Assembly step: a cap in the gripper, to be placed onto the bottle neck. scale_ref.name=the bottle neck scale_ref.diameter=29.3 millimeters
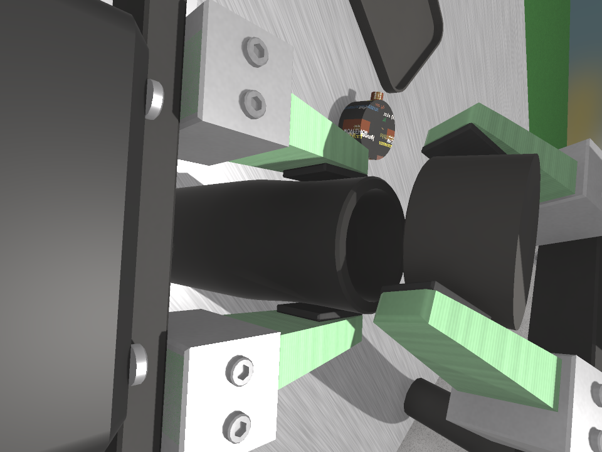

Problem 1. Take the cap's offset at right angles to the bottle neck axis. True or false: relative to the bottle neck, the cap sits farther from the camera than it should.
True
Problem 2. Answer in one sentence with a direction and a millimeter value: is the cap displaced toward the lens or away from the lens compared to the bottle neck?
It is displaced 12.4 mm away from the lens.
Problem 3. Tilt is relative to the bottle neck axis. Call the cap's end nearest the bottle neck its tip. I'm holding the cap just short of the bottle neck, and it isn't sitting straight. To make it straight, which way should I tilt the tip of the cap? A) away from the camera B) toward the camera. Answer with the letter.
A
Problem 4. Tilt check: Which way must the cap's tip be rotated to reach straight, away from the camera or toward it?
The tip must be rotated 5° away from the camera.
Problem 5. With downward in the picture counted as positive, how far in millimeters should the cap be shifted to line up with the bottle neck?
+3.0 mm
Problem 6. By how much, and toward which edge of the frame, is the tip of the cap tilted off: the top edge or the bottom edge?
4° toward the top edge
